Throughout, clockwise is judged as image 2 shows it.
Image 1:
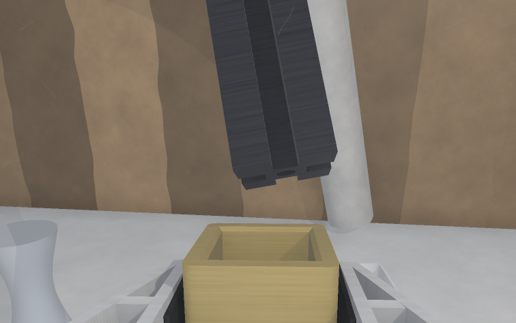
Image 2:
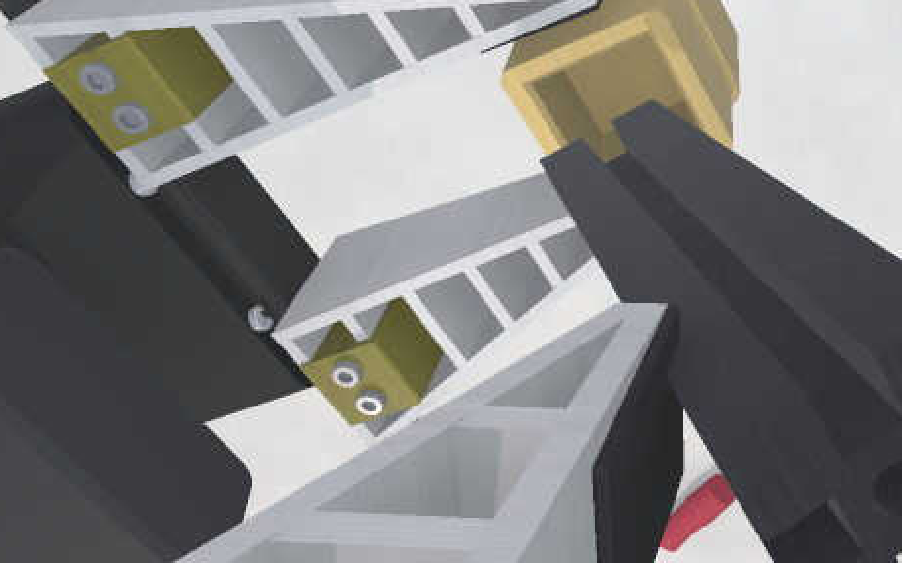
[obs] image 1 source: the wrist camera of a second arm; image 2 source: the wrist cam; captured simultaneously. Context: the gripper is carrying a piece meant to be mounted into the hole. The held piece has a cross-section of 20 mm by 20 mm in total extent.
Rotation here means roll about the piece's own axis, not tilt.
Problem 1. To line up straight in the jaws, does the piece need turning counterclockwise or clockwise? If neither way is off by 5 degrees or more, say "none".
clockwise
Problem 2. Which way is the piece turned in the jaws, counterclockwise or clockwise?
counterclockwise
